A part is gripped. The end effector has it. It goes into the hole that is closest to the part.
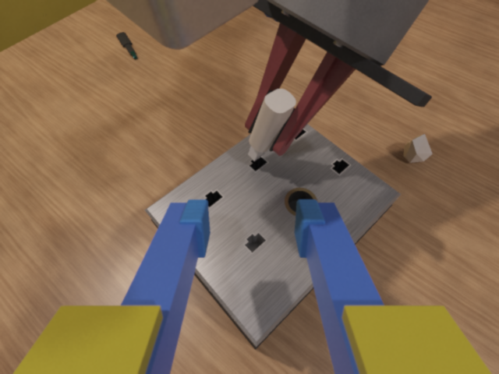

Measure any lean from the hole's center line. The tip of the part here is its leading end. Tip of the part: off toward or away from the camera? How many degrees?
Away, 3°
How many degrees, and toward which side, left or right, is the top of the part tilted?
13 degrees, right
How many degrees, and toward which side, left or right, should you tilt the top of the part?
13 degrees, left
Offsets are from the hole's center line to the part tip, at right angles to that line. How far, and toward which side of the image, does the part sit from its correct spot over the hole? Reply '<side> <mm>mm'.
left 1.1mm
